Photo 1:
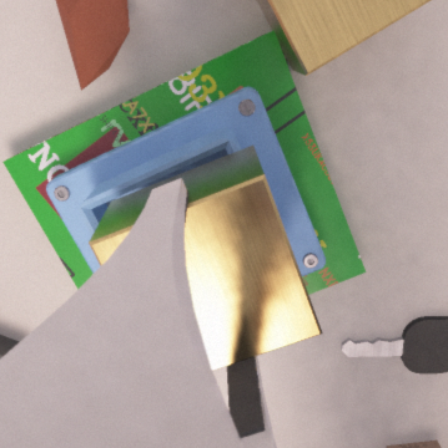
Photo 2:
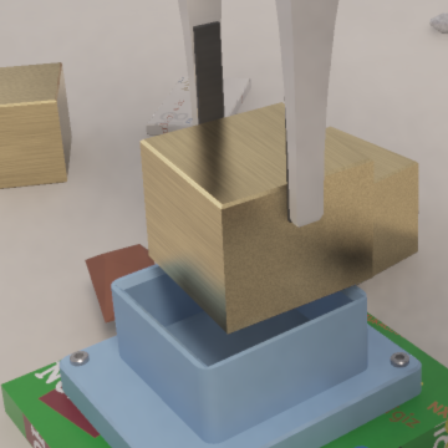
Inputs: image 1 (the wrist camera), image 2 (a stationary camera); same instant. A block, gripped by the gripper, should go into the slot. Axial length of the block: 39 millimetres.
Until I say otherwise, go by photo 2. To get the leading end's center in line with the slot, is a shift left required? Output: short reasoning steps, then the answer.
Leading end at [259, 268], slot at [237, 289]
Gap along the axis ≈ 3.7 mm
Pushed straight in, it lands at [259, 279]
Its miss has a component of 23.0 px right
Scale that way ≈ 3.5 px/mm
Offset = 23.0 / 3.5 = 6.6 mm
Answer: yes
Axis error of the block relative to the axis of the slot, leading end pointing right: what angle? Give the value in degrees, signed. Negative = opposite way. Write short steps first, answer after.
Leading end at [259, 268]
30 mm back along its center line: [255, 176]
If it were straight, that would be at [253, 175]
The difference has a component of 2.4 px right
At about 3.61 px/mm, that's 2.4 / 3.61 = 0.7 mm
Its rear end leans asin(0.7 / 30) = 1° that way, so its leading end points left
Answer: -1
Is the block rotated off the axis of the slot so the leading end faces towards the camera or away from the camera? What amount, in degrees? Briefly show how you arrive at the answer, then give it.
If it were straight, the block would be seen about 59° from end-on
It's seen about 58° from end-on
Its rear end leans 59 - 58 = 1° towards the camera, so its leading end points away from the camera
Answer: away, 1 degree
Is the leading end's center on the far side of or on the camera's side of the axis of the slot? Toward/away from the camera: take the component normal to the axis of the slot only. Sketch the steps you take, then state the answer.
Photo 2: leading end at [259, 268], slot at [237, 289]
Photo 1: leading end at [209, 239], slot at [188, 246]
Let g be the gap along the axis, d the offset away from photo 2's camera, and s the offset to the right in photo 2
s ≈ 6.6 mm
In photo 2 it looks 5.3 mm out along the axis: 0.85 g + 0.53 d - 0.01 s = 5.3
In photo 1 it looks -3.0 mm out along the axis: 0.34 g - 0.94 d - 0.05 s = -3.0
Solving: g = 3.7 mm, d = 4.2 mm
Answer: far side
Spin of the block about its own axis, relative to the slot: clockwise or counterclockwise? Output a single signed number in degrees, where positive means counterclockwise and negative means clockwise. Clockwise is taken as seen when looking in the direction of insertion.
-3
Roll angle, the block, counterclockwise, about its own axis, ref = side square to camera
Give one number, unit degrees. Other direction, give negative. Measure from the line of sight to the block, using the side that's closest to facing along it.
29
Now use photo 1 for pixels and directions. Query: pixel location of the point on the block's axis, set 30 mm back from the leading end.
[209, 277]
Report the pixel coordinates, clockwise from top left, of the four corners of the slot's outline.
[89, 210], [225, 149], [283, 280], [155, 331]
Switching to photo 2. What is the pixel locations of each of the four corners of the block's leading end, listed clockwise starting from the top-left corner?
[152, 258], [284, 214], [368, 279], [228, 334]
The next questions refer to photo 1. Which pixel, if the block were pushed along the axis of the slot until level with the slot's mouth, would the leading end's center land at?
[209, 236]
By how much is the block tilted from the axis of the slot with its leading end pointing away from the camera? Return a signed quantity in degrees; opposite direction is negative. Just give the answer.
-1
